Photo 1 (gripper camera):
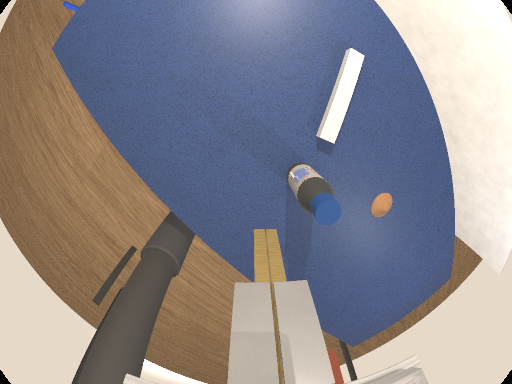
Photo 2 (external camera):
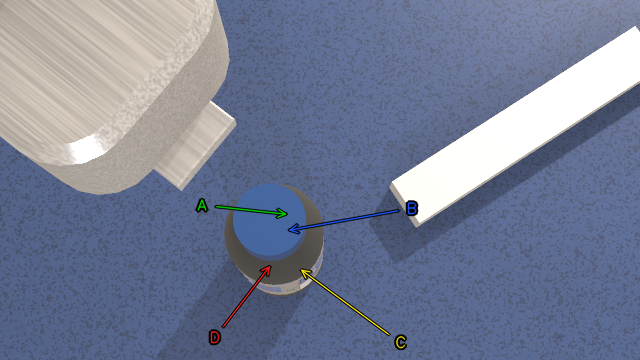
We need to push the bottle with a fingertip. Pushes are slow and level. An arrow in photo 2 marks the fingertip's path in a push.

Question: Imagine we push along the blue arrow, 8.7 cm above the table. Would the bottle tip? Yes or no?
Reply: Yes
